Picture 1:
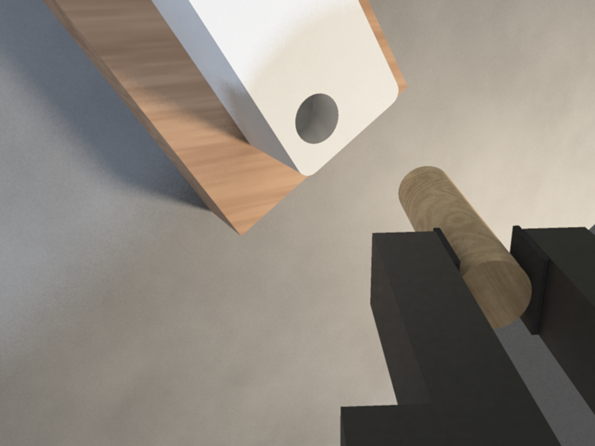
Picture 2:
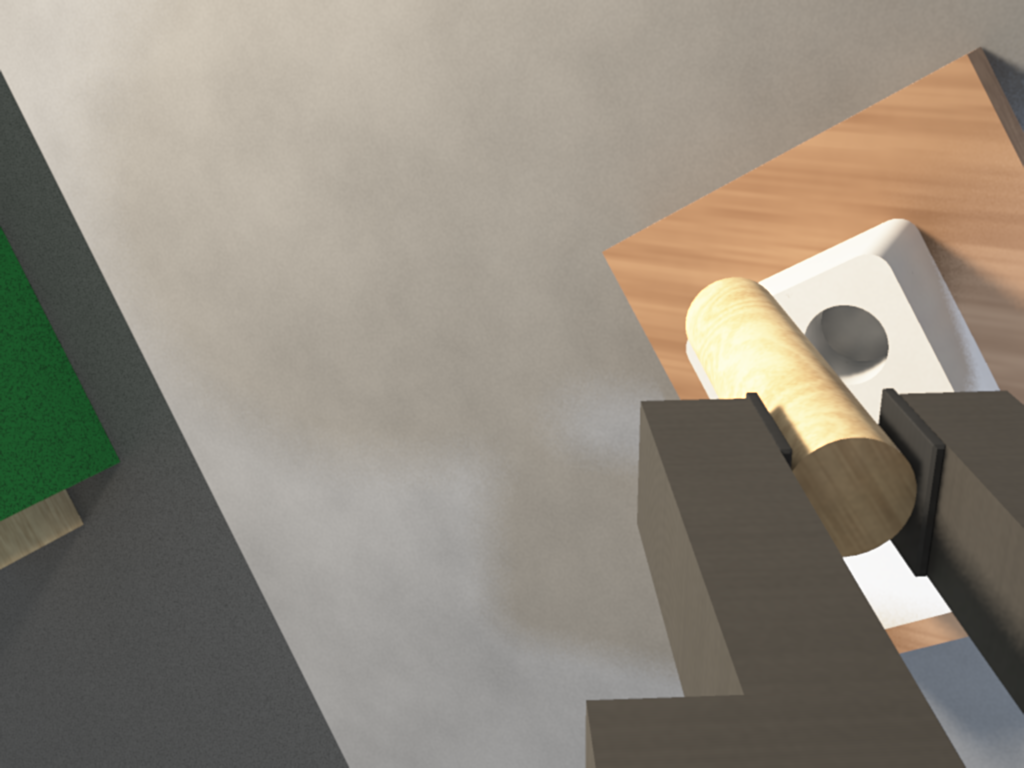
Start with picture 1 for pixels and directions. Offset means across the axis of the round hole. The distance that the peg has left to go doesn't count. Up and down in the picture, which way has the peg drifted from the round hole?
Down
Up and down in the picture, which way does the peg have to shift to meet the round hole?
Up
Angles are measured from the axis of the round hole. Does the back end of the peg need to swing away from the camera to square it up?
Yes
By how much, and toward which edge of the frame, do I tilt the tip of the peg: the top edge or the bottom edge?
11.4° toward the bottom edge
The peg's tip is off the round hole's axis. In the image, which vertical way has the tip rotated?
Up
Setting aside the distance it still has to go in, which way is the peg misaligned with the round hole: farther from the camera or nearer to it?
Farther
